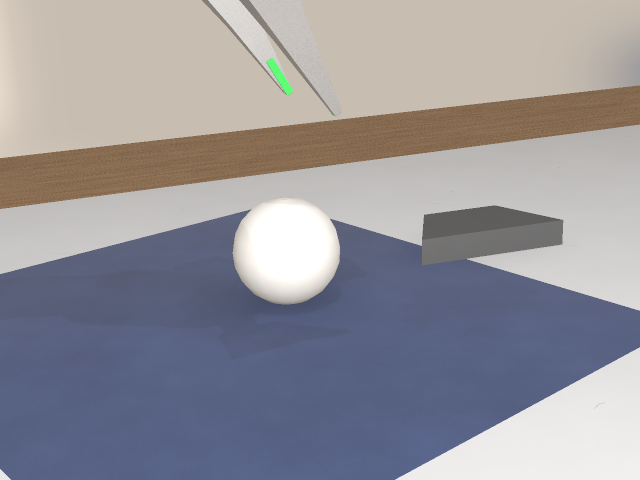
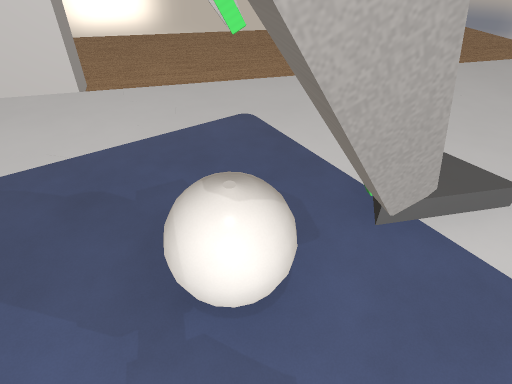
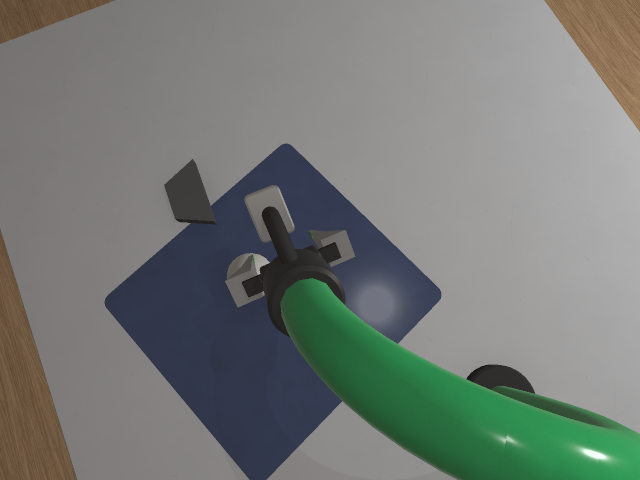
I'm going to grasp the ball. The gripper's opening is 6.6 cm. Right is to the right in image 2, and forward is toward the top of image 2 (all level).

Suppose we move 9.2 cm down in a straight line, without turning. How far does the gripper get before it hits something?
About 6.6 cm
